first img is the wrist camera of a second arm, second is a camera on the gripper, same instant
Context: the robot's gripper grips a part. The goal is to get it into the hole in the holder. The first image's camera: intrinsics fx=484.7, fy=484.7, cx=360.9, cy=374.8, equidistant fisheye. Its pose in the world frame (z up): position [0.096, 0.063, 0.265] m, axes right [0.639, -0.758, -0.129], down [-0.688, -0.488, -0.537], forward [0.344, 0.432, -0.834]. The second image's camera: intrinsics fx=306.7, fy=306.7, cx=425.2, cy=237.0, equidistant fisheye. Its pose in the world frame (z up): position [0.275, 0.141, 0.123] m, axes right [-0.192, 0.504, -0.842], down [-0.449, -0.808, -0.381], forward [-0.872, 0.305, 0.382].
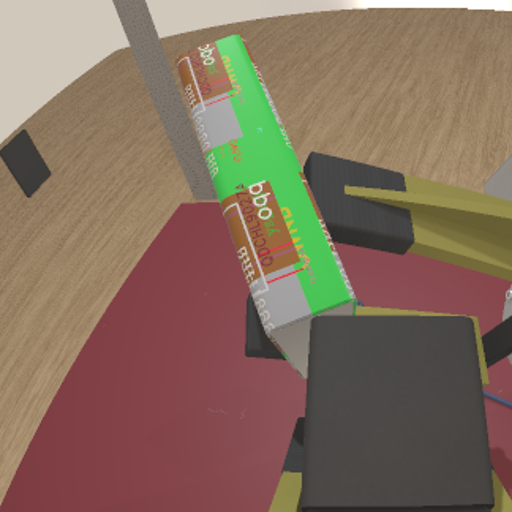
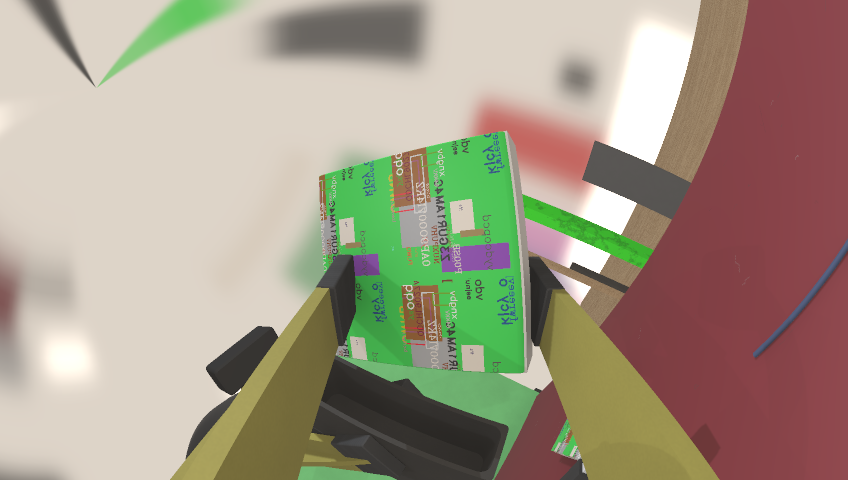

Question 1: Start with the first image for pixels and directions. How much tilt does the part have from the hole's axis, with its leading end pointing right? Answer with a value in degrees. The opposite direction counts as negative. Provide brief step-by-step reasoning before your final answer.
Leading end at x=321, y=351
50 mm back along its center line: x=266, y=209
If it were straight, that would be at x=328, y=230
The difference has a component of 56.1 px left
At about 2.94 px/mm, that's 56.1 / 2.94 = 19.1 mm
Its back end leans asin(19.1 / 50) = 22° that way, so its leading end points right
Answer: 22
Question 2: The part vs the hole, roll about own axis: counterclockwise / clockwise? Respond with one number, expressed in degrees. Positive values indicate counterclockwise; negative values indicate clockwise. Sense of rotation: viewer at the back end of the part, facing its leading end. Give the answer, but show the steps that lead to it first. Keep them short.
Across its leading end, its midline runs from x=290, y=363 to x=352, y=338
Matched to the hole, that would run from x=290, y=363 to x=352, y=339
So it's rolled about 2° clockwise
Answer: -2
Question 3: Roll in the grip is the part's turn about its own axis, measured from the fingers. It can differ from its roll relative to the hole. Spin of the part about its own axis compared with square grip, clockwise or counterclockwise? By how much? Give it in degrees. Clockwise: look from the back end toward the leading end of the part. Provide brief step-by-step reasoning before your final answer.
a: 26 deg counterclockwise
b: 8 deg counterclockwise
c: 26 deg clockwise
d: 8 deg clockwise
Across its leading end, its midline runs from x=290, y=363 to x=352, y=338
Square in the fingers, that would run from x=292, y=360 to x=349, y=342
So it's rolled about 26° clockwise
Answer: c
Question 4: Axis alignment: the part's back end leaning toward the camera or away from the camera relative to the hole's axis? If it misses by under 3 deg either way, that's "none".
toward
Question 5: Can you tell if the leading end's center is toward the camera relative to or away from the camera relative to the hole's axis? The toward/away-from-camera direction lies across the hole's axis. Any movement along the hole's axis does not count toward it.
away
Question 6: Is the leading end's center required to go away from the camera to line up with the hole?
no
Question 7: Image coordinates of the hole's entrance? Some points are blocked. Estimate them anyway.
x=382, y=422
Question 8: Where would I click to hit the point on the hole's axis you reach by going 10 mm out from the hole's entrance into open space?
x=382, y=388
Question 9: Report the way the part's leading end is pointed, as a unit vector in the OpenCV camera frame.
[0.37, 0.92, -0.09]
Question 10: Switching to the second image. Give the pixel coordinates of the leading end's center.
x=424, y=358
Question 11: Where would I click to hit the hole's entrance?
x=398, y=413
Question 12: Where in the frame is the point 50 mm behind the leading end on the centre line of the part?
x=414, y=242
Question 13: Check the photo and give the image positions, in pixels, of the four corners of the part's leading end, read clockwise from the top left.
x=332, y=355, x=357, y=343, x=532, y=354, x=525, y=373
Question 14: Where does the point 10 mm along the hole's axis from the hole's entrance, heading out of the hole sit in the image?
x=399, y=402
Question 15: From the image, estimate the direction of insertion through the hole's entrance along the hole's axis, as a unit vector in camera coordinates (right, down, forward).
[-0.10, 0.89, 0.45]
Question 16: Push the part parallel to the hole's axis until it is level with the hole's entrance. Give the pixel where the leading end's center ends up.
x=419, y=389
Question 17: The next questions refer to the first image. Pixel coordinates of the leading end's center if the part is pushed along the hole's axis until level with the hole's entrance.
x=318, y=425
